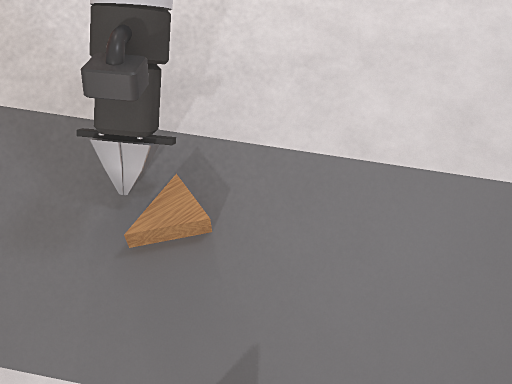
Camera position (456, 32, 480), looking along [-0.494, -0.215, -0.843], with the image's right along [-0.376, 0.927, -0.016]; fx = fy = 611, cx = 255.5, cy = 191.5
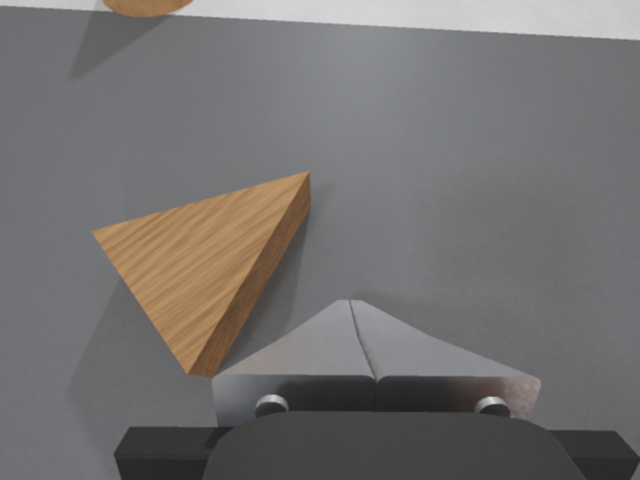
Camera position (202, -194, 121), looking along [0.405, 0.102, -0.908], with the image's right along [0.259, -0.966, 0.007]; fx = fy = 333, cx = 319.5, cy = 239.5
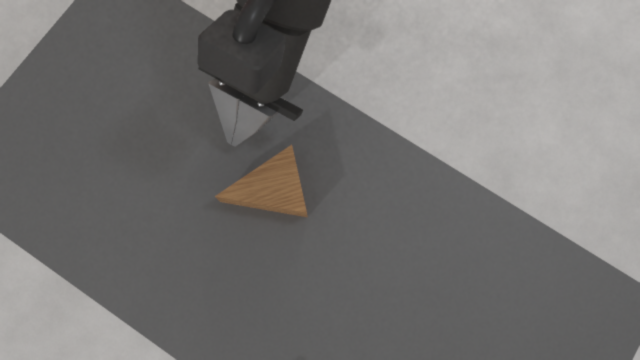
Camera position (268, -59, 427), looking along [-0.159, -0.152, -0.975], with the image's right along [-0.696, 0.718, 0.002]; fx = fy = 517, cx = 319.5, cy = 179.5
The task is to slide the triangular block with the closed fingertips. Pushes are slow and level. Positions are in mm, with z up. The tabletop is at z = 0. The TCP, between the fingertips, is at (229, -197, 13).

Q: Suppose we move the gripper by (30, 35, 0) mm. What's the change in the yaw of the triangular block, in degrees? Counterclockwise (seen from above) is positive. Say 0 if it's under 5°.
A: 16
